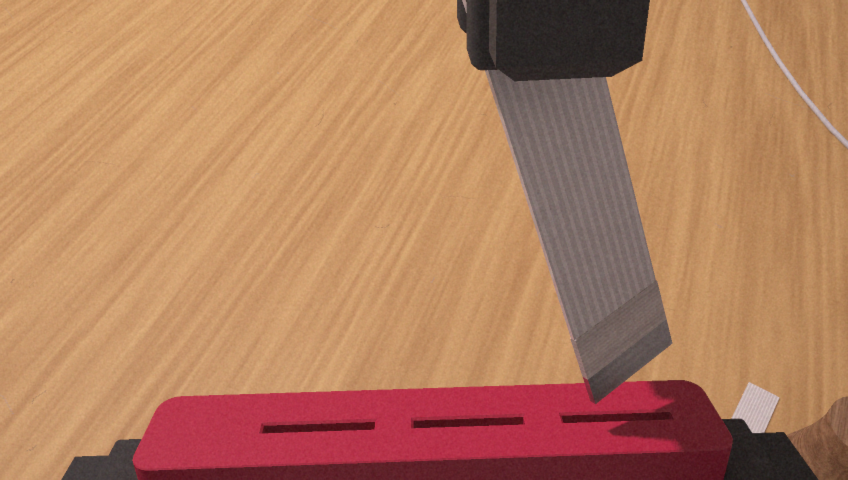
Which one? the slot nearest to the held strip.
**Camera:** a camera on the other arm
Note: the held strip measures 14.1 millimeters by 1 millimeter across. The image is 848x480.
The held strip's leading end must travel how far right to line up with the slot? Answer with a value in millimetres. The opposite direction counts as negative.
-1.0
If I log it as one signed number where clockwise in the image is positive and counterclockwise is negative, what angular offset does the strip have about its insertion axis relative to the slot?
-30°
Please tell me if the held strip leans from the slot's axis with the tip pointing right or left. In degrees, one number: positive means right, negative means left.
+18
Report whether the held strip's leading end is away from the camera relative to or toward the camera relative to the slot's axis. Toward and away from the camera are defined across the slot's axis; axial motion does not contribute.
away
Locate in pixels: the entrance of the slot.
(617, 415)
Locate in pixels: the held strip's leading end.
(632, 371)
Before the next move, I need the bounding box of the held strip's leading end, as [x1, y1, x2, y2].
[590, 341, 672, 404]
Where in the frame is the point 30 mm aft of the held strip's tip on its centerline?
(573, 162)
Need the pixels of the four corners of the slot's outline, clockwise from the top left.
(561, 413), (670, 410), (674, 417), (563, 421)
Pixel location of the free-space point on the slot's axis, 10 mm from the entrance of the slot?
(626, 354)
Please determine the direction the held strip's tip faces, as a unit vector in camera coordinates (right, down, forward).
[0.34, 0.85, 0.40]
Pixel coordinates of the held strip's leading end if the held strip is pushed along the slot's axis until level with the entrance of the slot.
(626, 411)
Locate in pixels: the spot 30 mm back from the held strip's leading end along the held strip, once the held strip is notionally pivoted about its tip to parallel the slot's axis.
(666, 149)
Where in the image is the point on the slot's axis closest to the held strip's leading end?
(623, 375)
